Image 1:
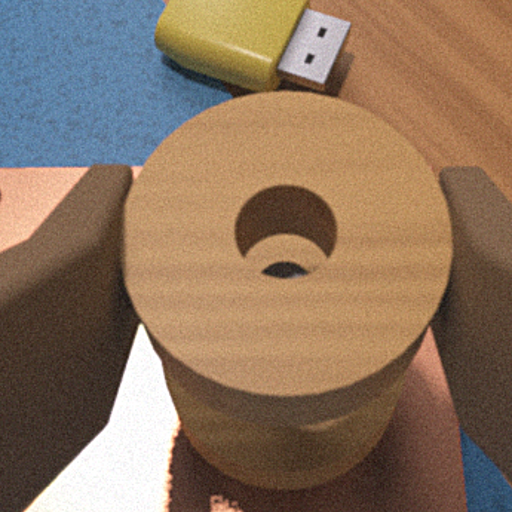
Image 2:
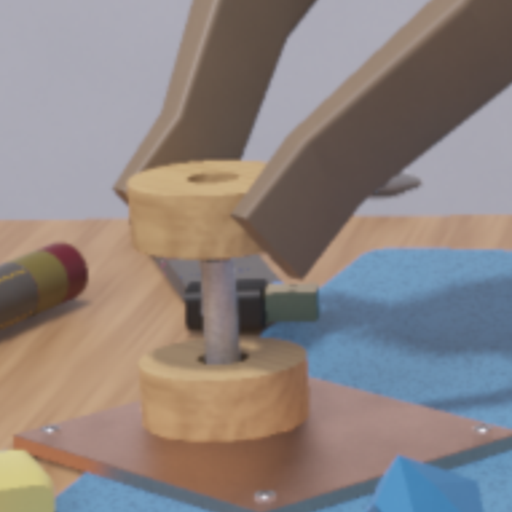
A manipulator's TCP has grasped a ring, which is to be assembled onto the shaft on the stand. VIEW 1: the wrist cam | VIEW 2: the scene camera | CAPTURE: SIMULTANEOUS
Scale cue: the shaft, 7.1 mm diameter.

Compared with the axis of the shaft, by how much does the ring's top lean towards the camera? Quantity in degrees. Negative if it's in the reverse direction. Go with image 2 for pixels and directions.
0
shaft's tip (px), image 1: (284, 288)
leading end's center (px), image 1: (285, 277)
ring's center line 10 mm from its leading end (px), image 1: (285, 241)
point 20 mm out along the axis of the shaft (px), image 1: (284, 215)
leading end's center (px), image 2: (216, 239)
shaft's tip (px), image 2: (217, 258)
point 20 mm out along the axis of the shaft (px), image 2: (211, 161)
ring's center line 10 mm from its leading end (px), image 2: (213, 191)
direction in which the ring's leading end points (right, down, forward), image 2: [0.04, 0.98, 0.21]
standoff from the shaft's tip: 3.8 mm
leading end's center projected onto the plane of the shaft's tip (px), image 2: (217, 258)
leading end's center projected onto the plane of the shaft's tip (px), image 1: (285, 289)
